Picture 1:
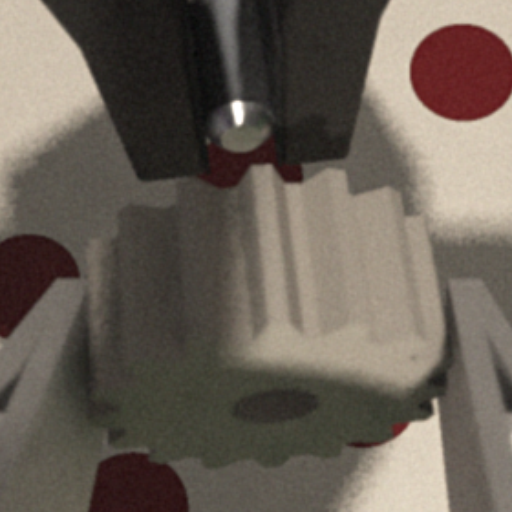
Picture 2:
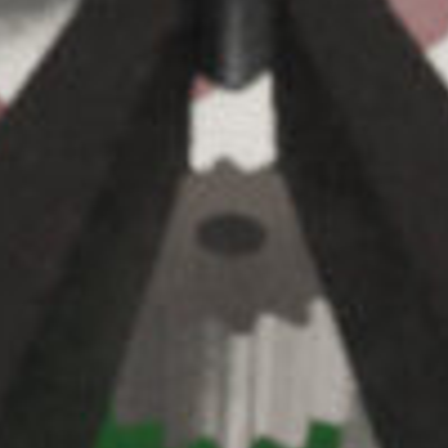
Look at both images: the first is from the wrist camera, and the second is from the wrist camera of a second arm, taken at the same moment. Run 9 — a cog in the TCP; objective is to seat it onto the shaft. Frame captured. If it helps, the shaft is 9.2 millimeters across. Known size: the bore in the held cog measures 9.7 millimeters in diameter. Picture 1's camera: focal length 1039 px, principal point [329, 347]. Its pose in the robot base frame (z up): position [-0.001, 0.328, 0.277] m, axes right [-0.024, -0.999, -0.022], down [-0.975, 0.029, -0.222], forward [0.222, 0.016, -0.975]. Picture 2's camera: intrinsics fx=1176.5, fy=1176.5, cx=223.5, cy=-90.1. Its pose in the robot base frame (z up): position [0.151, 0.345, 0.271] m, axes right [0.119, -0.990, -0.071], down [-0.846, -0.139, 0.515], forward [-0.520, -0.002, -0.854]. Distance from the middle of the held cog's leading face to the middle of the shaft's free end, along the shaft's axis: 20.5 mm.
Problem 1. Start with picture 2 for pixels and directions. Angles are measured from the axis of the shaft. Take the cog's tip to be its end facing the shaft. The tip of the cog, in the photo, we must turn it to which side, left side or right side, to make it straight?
left

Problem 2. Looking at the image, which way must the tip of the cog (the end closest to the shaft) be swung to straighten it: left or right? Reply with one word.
left

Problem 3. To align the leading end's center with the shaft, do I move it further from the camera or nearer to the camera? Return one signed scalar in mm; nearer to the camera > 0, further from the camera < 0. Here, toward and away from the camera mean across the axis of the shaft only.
-1.9

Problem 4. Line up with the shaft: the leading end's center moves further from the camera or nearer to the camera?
further

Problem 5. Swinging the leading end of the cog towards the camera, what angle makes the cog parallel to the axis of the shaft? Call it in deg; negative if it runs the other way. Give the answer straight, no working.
-2

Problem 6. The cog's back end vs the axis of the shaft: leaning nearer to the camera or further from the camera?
further
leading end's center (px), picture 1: [260, 266]
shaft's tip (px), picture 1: [242, 138]
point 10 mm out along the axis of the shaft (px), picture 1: [251, 203]
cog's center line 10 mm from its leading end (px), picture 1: [268, 344]
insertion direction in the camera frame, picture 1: [-0.15, -0.88, 0.46]
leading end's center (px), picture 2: [231, 234]
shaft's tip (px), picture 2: [232, 84]
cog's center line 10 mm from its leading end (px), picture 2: [228, 298]
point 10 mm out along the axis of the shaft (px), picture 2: [232, 155]
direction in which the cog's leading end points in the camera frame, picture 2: [0.03, -0.94, -0.33]
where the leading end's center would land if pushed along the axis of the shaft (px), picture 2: [231, 91]
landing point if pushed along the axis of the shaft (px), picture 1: [240, 129]
